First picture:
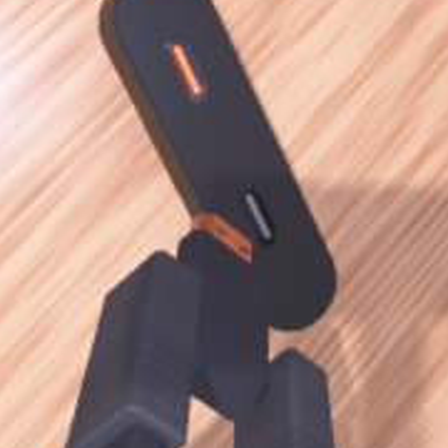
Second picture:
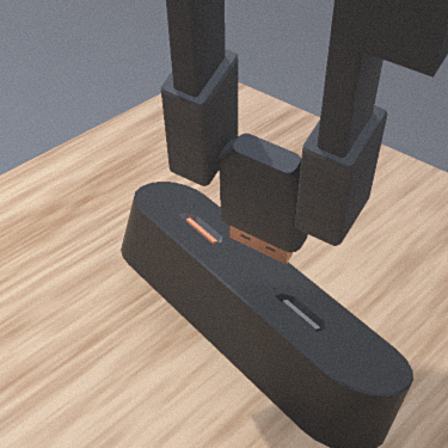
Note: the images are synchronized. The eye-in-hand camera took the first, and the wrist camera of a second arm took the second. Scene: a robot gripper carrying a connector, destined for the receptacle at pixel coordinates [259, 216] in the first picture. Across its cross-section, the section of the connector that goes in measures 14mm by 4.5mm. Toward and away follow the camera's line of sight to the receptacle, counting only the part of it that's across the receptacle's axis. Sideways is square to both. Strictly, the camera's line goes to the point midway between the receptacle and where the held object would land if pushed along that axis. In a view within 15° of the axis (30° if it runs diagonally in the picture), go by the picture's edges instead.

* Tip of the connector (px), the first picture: (225, 234)
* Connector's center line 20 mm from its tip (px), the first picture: (220, 301)
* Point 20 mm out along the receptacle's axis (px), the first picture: (295, 231)
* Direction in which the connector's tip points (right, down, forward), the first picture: [-0.02, -0.46, 0.89]
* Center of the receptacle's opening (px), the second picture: (302, 311)
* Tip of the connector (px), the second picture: (262, 243)
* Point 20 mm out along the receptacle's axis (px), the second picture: (327, 245)
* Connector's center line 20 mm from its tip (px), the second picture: (264, 202)
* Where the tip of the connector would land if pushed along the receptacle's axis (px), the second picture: (241, 306)
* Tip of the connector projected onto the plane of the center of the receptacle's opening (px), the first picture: (196, 219)
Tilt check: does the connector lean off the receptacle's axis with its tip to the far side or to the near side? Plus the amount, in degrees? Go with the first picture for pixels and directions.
7.7 degrees to the far side
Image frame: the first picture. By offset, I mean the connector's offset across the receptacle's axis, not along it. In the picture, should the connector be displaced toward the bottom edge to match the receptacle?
No
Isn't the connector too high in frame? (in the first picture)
No
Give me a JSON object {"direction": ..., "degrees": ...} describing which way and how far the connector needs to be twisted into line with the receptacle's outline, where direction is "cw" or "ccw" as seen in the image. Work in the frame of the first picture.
{"direction": "cw", "degrees": 23.7}
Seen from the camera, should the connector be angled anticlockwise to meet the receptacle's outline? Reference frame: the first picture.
No
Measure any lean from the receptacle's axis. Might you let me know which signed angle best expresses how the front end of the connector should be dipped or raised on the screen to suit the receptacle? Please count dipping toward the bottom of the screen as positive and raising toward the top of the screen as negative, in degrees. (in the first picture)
+32.0°
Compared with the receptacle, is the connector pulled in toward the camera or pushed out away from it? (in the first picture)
Pulled in
